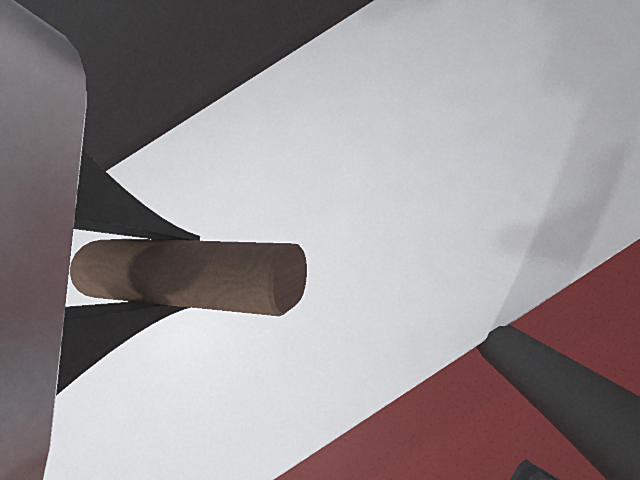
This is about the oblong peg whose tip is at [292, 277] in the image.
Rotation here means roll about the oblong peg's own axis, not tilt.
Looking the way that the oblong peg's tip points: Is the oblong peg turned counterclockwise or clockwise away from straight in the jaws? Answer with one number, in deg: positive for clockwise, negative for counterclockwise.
10.0
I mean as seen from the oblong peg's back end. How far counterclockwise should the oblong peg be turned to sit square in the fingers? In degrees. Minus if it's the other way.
10.0
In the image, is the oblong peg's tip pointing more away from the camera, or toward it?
Toward
